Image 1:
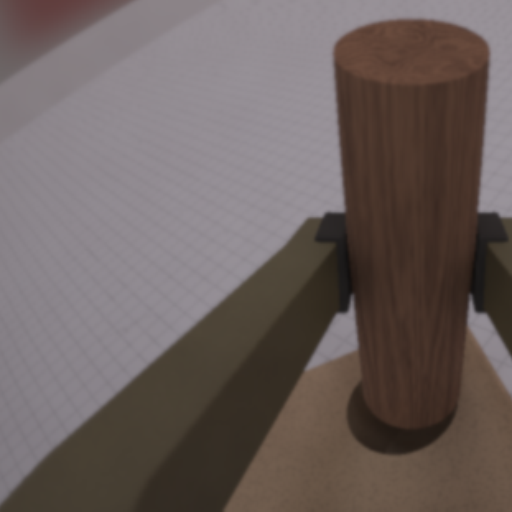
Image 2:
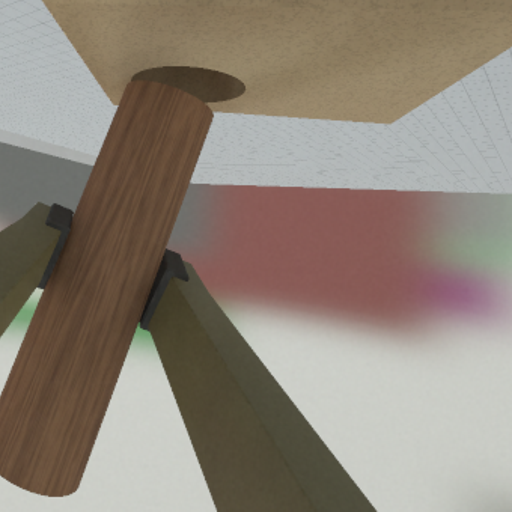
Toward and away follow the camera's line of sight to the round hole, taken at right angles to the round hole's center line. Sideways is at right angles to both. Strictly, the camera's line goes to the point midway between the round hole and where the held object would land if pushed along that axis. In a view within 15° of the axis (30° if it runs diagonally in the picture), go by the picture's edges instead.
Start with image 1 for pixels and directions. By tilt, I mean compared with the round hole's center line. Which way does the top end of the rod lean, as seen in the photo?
Right
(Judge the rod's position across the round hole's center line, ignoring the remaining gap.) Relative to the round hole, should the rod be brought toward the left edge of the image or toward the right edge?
It should be brought toward the left edge.
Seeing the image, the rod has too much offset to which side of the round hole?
The right
